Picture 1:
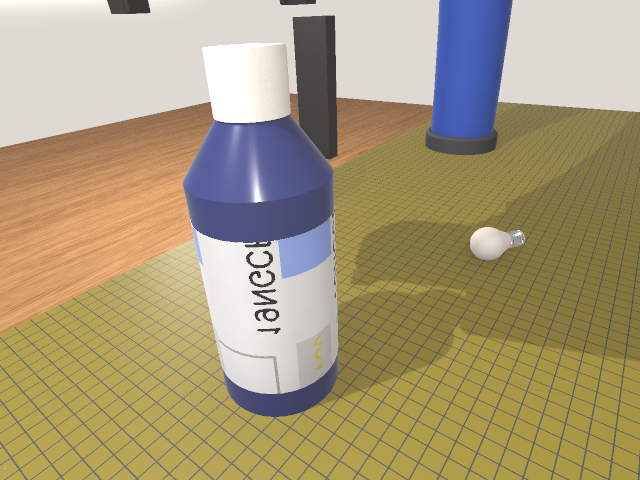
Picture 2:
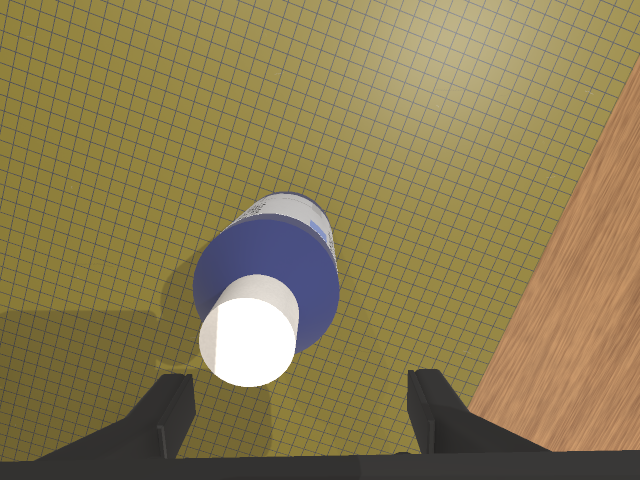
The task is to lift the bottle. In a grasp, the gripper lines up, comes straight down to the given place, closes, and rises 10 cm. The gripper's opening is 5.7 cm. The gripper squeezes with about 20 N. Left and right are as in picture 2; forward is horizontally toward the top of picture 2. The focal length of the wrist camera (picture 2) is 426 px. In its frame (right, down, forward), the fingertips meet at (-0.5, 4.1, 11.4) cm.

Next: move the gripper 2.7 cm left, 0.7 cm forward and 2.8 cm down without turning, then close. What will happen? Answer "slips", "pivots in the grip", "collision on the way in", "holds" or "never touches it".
holds

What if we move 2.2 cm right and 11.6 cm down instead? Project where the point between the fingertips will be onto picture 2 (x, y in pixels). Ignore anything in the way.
(350, 269)

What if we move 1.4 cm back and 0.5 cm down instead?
(302, 424)

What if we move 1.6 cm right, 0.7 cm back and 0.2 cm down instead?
(358, 410)

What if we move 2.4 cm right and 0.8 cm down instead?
(386, 376)
